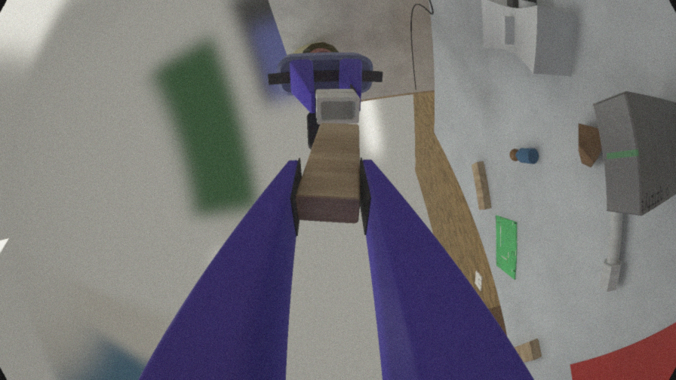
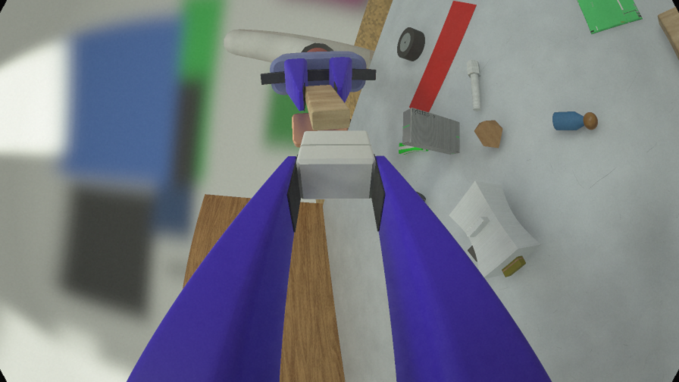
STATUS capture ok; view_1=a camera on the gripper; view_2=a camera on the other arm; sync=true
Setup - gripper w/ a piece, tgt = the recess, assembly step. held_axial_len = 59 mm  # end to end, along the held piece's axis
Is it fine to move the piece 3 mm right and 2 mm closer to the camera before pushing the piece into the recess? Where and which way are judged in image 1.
Not yet. Swing the piece's back end 10° right and 3° farther from the camera, pivoting on its leading end. Then make that move, and guide it straight in.
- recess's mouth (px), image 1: [338, 110]
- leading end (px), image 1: [339, 132]
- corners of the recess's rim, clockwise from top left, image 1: [320, 102], [355, 101], [354, 119], [321, 120]
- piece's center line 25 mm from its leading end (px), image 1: [335, 156]
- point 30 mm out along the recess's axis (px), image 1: [344, 129]
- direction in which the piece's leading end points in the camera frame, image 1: [0.07, -0.61, 0.79]
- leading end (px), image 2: [331, 119]
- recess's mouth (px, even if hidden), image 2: [335, 149]
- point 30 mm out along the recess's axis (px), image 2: [335, 123]
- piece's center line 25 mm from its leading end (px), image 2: [324, 105]
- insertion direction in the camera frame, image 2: [0.01, 0.62, -0.79]
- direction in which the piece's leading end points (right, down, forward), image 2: [0.19, 0.61, -0.77]
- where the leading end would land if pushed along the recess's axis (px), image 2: [330, 142]
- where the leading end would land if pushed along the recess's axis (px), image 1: [334, 115]

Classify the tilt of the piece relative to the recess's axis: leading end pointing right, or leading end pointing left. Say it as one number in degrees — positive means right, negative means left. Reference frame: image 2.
10

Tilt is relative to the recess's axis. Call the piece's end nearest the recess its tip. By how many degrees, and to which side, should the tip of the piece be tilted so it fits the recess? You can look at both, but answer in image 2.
10° to the left
